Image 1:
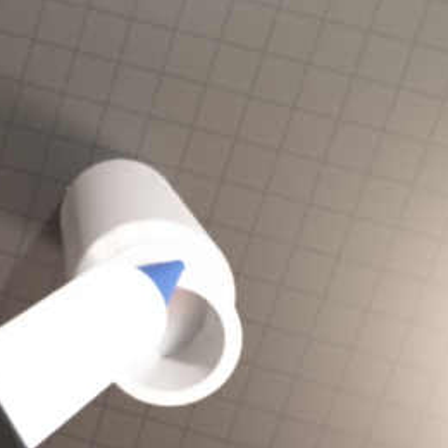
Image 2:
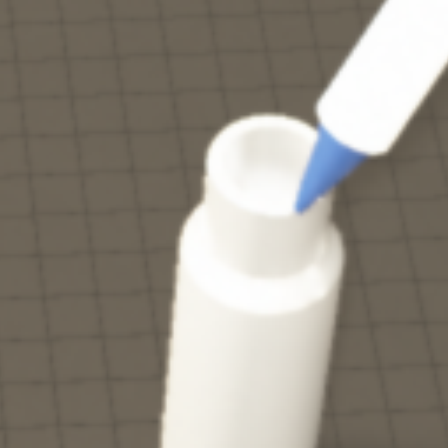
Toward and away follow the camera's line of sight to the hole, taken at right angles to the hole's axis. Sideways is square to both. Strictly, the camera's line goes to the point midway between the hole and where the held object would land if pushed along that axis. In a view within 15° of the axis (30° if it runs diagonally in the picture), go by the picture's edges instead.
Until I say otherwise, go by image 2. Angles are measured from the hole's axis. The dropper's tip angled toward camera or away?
toward
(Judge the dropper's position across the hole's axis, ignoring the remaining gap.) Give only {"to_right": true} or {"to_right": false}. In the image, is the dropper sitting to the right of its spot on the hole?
{"to_right": true}
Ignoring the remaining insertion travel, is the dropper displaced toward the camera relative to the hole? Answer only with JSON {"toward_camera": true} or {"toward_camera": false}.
{"toward_camera": true}
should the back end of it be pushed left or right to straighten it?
left
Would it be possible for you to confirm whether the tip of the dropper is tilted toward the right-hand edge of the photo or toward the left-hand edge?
It is tilted toward the left-hand edge.
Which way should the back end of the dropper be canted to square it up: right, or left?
It should be canted left.
